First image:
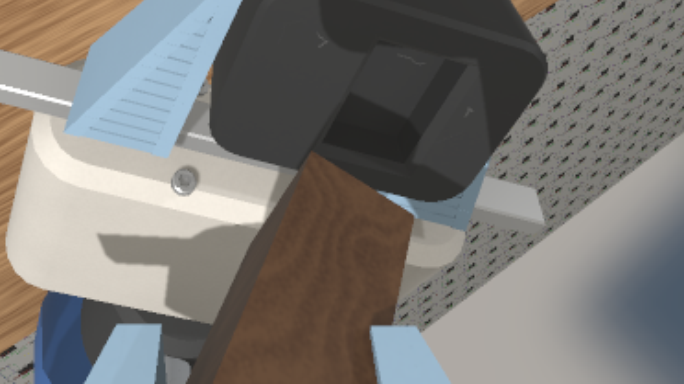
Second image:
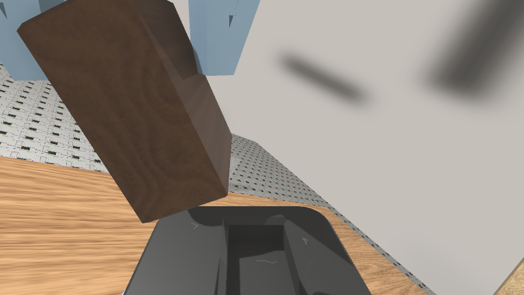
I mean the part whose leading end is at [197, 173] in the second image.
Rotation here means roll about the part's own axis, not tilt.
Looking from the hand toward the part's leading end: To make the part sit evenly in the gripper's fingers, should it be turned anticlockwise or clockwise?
Anticlockwise
